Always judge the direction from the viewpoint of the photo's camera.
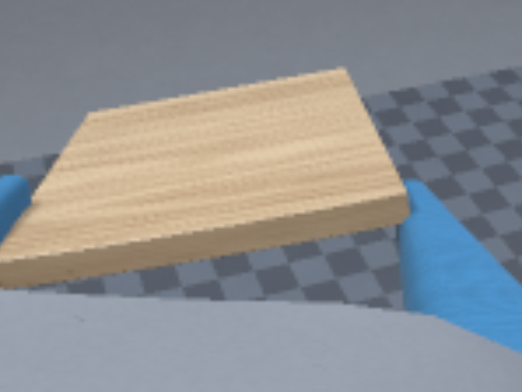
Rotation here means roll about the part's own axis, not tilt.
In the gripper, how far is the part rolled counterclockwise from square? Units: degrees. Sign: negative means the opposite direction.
9
